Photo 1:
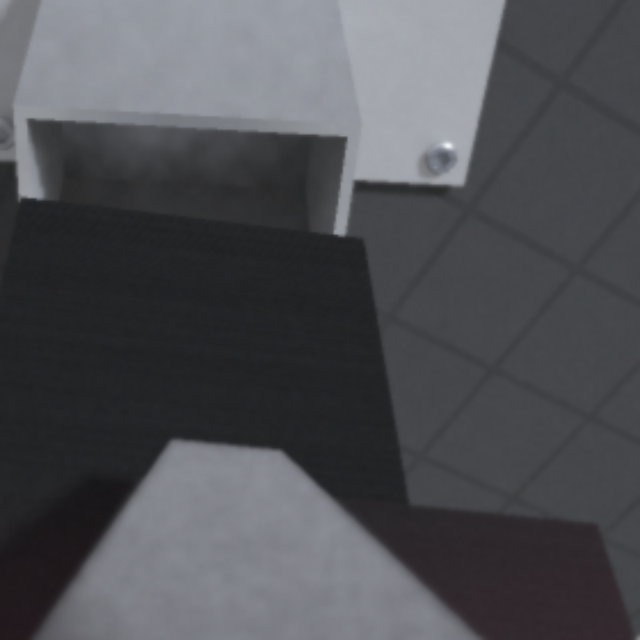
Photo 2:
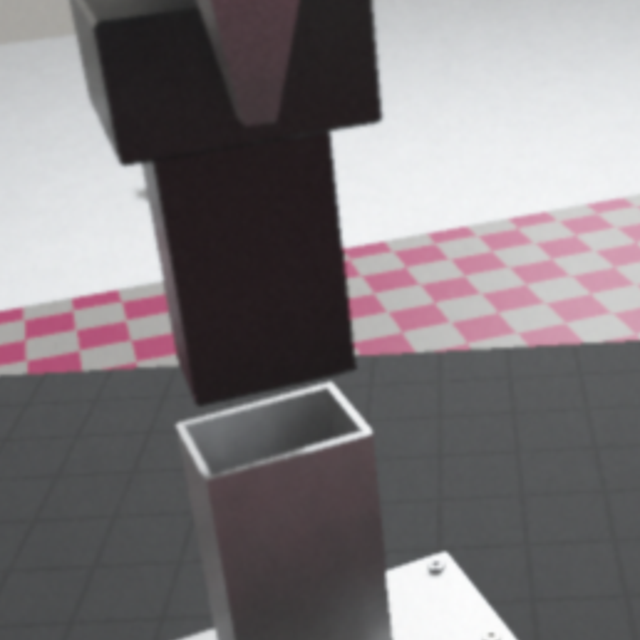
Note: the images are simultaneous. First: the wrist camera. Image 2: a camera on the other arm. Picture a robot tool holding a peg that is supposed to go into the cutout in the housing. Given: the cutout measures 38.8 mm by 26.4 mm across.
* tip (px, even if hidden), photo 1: [182, 314]
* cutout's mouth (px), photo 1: [183, 229]
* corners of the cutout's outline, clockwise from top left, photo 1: [26, 118], [347, 136], [320, 326], [38, 312]
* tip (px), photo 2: [265, 368]
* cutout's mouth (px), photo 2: [272, 428]
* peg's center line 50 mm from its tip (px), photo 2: [236, 169]
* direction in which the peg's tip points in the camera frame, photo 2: [0.06, 0.88, 0.46]
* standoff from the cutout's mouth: 17.6 mm
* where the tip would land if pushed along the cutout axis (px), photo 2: [275, 430]
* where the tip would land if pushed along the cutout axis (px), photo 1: [184, 240]
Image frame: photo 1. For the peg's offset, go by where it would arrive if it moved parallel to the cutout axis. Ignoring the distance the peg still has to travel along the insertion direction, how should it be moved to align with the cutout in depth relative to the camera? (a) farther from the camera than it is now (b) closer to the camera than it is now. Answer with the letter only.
b
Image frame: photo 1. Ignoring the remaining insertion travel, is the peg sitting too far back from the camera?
Yes.
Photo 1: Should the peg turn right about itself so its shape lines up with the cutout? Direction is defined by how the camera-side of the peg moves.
no
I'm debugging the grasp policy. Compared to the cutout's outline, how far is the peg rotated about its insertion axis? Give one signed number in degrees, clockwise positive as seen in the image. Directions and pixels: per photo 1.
4°
